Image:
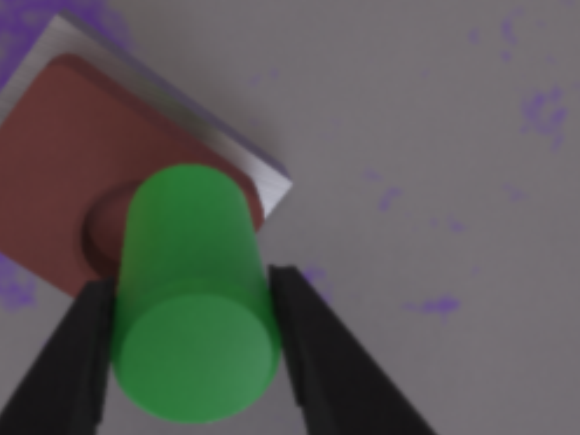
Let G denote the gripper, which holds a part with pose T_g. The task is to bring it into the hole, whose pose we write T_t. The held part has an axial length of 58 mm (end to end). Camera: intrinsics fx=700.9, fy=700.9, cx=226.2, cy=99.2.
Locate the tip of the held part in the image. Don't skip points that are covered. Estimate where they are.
(188, 217)
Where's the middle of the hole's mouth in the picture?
(137, 241)
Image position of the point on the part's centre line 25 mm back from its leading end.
(191, 267)
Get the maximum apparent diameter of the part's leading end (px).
106 px
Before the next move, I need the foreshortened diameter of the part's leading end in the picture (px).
95 px
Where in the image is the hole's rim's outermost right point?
(195, 242)
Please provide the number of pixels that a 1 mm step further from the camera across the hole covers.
3.3
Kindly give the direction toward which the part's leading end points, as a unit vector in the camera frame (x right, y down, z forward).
[-0.08, -0.29, 0.95]
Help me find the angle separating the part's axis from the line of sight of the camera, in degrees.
26 deg
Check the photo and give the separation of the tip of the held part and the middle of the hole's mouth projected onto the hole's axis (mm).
12.6 mm
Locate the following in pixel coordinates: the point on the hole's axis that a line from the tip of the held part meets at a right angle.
(135, 261)
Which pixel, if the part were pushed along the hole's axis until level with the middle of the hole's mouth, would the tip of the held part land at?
(187, 199)
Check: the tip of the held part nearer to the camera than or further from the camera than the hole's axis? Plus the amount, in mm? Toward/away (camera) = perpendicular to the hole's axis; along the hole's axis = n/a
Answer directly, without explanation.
Nearer, 12.8 mm
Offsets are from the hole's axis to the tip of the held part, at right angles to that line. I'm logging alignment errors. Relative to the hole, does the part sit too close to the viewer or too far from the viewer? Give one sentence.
It sits too close to the viewer.
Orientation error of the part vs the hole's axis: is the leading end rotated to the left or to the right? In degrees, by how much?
0 deg
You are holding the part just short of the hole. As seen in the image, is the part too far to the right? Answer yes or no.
Yes
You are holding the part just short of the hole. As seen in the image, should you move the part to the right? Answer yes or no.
No
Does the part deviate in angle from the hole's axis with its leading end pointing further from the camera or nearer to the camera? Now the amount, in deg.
Nearer, 3 deg
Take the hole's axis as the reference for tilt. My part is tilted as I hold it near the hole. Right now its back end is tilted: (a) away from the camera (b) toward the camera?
a
